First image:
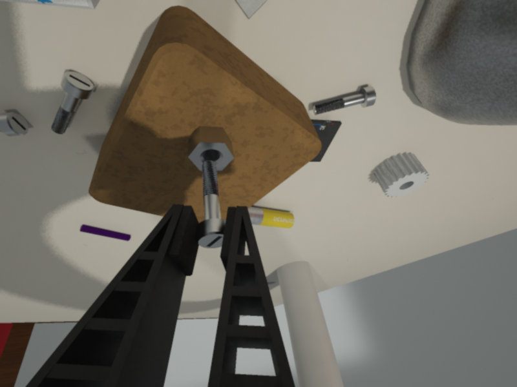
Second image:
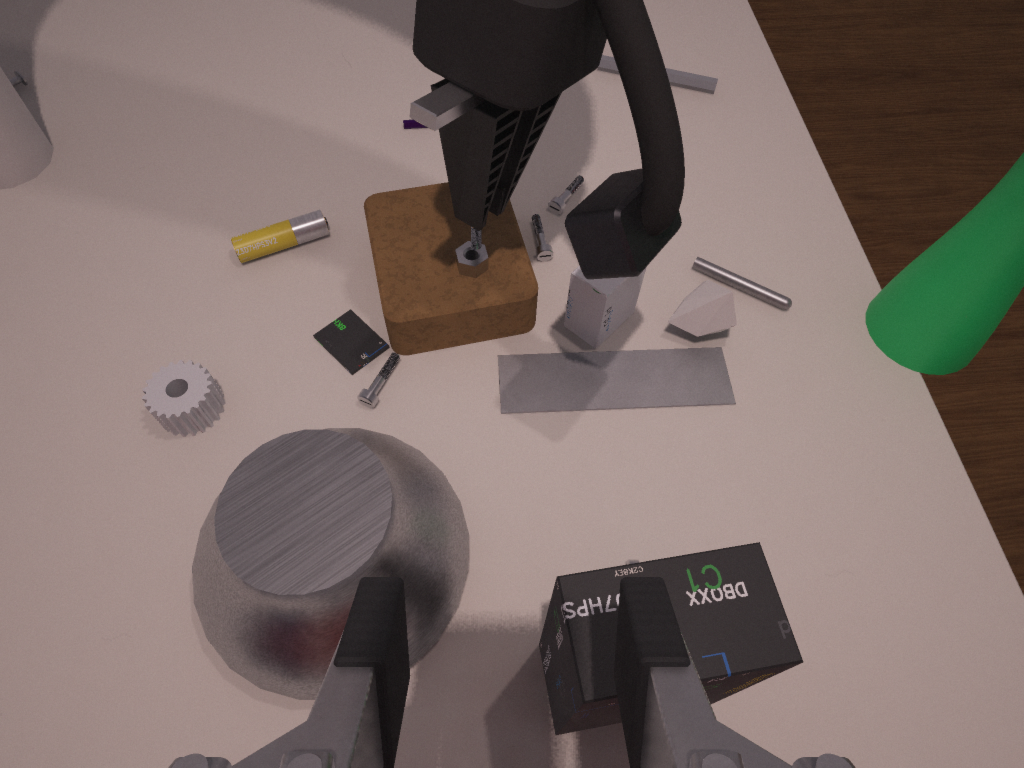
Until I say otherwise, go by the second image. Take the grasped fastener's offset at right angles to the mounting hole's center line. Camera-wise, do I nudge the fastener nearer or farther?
farther
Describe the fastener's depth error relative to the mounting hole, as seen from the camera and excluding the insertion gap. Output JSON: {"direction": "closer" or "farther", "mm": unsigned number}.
{"direction": "closer", "mm": 0.7}
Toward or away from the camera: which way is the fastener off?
Toward the camera
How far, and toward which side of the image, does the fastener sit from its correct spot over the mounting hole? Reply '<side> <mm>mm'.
right 2.3mm
